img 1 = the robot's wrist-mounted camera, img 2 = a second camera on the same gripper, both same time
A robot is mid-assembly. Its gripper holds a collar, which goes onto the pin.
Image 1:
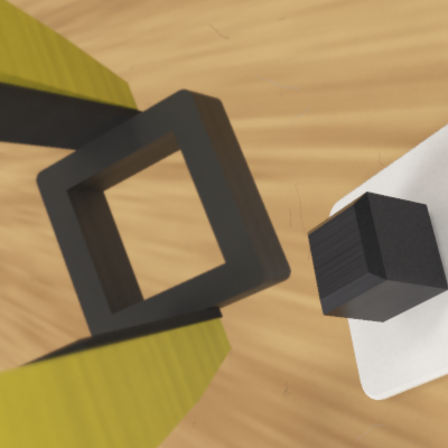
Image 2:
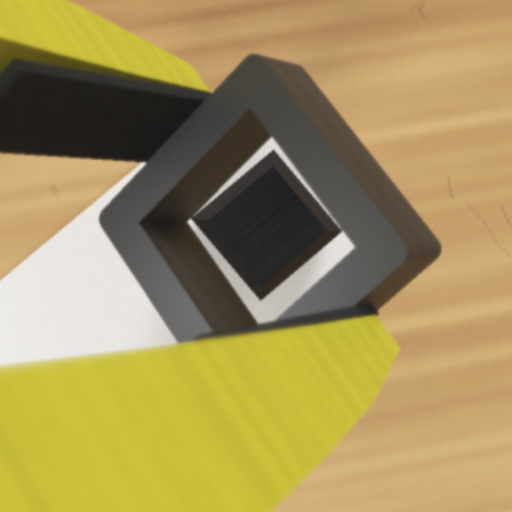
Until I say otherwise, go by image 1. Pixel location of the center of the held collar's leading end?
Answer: (175, 223)
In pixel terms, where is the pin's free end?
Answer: (336, 252)
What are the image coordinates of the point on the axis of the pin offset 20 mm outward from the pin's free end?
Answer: (240, 236)
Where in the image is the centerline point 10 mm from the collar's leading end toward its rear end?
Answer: (142, 224)
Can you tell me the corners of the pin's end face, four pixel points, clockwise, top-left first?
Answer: (307, 235), (353, 204), (368, 272), (319, 300)
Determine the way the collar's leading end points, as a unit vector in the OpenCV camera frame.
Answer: [0.48, -0.01, 0.88]
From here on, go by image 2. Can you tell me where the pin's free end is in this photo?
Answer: (267, 225)
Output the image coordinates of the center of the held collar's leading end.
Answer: (284, 232)
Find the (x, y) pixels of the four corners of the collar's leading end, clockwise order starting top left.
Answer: (297, 59), (447, 250), (271, 403), (145, 217)
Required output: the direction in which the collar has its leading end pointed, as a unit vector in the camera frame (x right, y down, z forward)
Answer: [0.48, -0.01, 0.88]
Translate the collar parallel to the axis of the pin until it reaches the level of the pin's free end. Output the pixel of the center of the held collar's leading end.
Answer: (268, 227)
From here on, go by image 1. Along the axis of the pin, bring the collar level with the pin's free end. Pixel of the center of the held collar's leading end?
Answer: (336, 250)
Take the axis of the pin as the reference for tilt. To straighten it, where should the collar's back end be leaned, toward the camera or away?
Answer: It should be leaned away from the camera.
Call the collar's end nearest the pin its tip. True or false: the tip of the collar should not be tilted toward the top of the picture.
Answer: True
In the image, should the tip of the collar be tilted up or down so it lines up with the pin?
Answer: down
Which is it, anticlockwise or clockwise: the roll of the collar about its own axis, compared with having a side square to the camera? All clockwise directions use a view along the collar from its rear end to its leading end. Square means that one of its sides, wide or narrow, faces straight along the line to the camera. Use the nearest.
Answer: anticlockwise
